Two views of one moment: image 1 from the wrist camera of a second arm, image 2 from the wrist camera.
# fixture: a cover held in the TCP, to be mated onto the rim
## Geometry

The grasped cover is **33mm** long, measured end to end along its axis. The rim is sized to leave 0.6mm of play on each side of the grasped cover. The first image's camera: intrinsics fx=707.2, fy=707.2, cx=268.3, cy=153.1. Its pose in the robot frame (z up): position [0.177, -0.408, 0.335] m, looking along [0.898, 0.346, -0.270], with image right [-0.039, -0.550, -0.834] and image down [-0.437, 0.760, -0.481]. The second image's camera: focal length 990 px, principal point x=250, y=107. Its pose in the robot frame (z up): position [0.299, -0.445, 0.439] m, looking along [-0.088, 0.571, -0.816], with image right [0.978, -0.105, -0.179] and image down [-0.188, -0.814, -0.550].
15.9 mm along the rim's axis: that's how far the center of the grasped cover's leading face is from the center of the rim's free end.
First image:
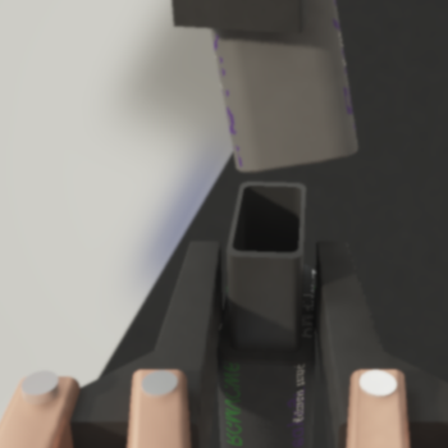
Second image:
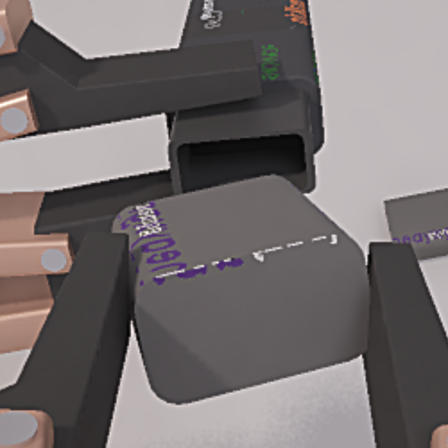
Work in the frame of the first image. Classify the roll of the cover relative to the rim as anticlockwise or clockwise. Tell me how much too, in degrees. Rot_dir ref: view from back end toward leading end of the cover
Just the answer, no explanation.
Anticlockwise, 2°

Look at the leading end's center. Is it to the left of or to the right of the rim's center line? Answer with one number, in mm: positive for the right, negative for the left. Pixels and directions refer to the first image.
+5

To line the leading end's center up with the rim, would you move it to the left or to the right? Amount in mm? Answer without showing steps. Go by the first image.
Left, 5 mm

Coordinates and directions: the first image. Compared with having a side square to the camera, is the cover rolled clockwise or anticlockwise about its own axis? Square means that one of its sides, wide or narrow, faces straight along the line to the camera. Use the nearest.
Clockwise

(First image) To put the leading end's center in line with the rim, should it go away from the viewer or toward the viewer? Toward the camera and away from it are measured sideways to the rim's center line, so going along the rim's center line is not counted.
Away

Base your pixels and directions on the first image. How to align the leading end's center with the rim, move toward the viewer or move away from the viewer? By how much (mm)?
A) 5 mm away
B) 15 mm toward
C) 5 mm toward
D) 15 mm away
A

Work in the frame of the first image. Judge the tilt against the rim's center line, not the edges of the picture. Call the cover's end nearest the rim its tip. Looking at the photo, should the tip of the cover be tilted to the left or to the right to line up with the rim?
To the left.

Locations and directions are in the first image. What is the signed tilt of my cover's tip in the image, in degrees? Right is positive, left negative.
10°

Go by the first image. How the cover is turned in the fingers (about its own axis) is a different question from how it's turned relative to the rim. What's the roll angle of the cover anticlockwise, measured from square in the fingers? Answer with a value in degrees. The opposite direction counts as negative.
+12

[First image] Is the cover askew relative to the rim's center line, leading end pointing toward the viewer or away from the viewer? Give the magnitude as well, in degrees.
Toward, 15°
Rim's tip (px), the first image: x=269, y=216
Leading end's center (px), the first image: x=297, y=146
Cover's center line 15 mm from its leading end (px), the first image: x=281, y=49
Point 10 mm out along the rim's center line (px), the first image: x=268, y=164
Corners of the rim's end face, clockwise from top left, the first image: x=241, y=181, x=305, y=183, x=303, y=258, x=225, y=256
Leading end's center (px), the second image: x=210, y=241
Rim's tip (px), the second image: x=242, y=167
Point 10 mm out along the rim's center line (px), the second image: x=240, y=194
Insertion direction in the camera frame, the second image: [0.01, -0.37, 0.93]
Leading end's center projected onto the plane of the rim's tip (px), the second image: x=215, y=195
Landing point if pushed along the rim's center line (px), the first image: x=296, y=233
